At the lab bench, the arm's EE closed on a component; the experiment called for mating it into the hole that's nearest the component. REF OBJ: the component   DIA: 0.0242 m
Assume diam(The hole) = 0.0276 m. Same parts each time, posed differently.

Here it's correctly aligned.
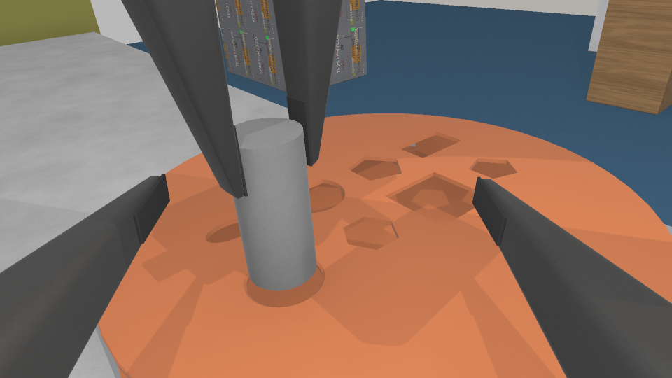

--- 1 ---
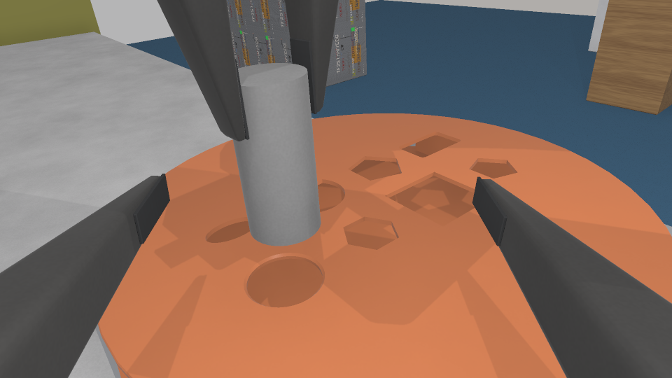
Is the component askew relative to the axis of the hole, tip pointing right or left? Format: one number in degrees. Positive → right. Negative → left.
0

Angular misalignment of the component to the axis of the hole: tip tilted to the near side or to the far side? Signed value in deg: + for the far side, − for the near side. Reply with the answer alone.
0
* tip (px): (285, 224)
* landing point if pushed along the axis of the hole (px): (292, 274)
